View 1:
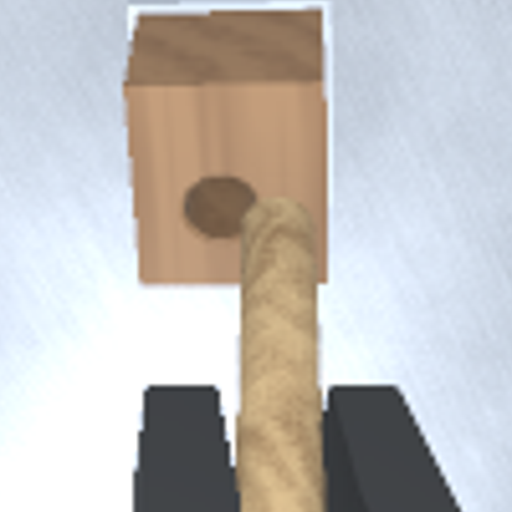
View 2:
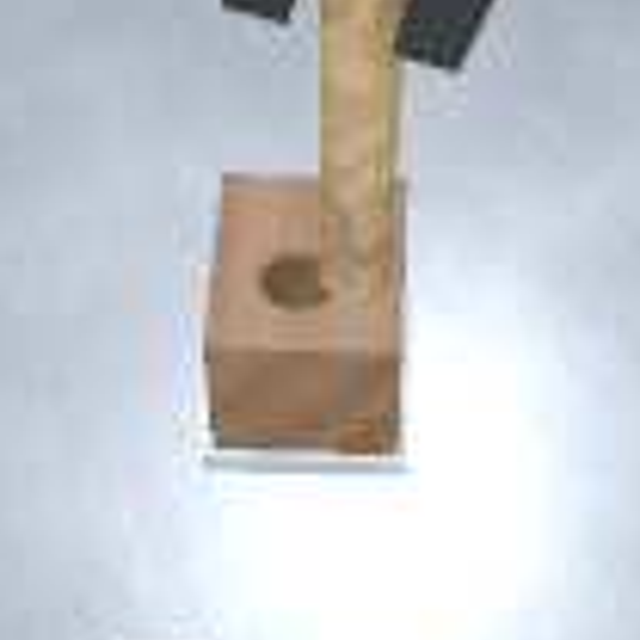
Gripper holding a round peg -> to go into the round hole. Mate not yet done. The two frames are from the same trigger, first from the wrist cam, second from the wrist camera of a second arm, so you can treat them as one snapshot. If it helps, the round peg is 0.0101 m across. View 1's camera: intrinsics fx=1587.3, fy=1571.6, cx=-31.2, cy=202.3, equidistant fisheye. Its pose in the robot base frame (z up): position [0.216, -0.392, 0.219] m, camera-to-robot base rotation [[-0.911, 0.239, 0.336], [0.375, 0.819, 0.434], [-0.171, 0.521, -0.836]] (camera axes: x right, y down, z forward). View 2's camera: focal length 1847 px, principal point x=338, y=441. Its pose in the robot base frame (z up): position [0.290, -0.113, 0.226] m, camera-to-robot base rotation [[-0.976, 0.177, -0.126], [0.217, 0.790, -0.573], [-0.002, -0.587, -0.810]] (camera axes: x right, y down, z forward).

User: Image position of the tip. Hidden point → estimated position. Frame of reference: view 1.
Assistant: x=278, y=222
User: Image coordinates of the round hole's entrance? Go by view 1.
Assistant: x=221, y=210
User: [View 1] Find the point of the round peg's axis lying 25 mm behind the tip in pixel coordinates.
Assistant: x=279, y=326
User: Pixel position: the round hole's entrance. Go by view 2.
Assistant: x=298, y=278
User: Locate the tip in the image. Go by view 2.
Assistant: x=354, y=280
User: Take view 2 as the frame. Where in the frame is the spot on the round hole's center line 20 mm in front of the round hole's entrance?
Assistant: x=295, y=179
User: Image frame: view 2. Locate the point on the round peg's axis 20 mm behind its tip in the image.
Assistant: x=357, y=181
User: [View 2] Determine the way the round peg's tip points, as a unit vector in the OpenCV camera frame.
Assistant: [-0.01, 0.58, 0.81]
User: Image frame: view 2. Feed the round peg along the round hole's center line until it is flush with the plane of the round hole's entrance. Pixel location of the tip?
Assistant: x=354, y=287
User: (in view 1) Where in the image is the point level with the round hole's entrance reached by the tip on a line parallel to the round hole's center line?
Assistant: x=278, y=217
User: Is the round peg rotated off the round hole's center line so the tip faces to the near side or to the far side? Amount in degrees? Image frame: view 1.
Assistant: 0.0°
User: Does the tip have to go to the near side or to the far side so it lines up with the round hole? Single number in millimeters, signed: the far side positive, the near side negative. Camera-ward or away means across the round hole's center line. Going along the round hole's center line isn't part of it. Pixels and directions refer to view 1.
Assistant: -0.8
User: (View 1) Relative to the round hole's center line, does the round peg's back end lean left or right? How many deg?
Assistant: Right, 0.9°
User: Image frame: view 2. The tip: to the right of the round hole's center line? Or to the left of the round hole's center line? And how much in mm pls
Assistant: Right, 8.0 mm
